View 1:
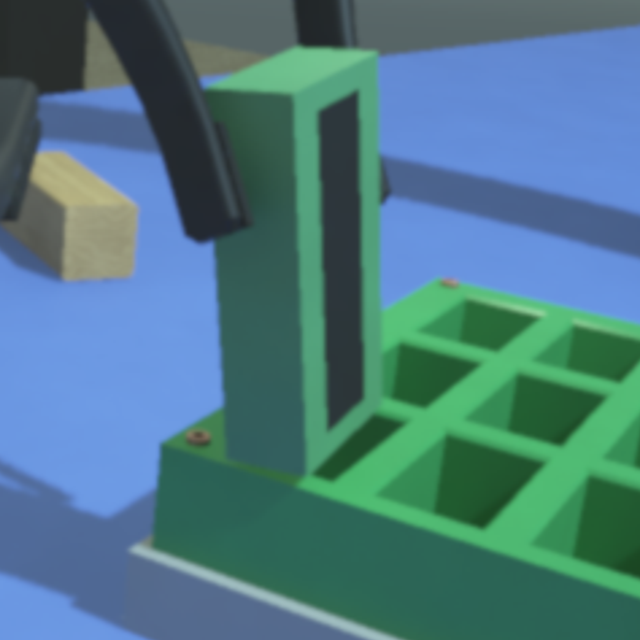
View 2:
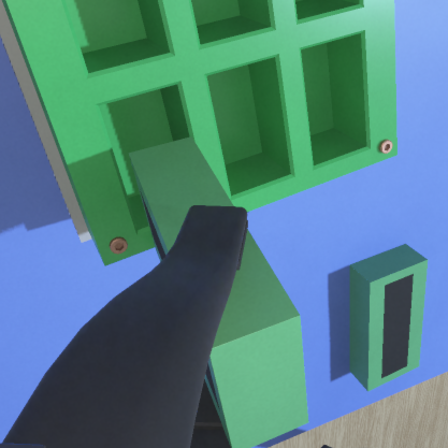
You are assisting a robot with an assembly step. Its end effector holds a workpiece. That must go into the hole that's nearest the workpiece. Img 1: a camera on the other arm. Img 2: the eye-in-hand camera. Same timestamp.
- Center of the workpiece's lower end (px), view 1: (306, 431)
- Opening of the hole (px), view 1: (323, 433)
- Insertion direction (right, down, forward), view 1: [-0.08, 0.94, 0.33]
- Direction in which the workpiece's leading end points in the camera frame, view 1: [0.07, 0.92, 0.38]
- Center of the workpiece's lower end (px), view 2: (172, 196)
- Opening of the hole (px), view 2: (158, 161)
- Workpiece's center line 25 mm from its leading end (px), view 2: (197, 247)
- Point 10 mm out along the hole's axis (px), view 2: (169, 174)
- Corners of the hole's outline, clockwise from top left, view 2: (99, 106), (178, 84), (206, 206), (139, 231)
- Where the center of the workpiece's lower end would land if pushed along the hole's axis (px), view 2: (168, 191)
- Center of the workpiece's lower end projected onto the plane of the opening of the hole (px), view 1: (304, 449)
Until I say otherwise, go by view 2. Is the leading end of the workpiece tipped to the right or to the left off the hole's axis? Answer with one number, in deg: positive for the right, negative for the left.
5
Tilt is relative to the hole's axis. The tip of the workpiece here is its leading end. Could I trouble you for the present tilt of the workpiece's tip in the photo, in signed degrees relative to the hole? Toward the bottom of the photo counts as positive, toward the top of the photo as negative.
-7°
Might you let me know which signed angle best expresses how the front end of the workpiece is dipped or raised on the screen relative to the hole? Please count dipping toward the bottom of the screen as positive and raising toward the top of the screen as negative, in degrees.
-7°
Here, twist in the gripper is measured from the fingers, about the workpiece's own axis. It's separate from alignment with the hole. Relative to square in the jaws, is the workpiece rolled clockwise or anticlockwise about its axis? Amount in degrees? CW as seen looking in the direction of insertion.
Anticlockwise, 10 degrees
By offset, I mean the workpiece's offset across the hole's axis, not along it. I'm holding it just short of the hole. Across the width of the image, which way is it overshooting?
To the right.
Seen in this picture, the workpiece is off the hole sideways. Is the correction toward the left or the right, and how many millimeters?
Toward the left, 2 mm
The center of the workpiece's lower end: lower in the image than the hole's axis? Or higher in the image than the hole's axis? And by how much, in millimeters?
Lower, 10 mm
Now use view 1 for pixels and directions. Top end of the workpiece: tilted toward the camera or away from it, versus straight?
Toward
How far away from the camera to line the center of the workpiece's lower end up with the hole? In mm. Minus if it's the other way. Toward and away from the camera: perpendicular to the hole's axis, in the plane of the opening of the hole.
9
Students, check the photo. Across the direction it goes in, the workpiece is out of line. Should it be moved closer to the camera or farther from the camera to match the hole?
Farther
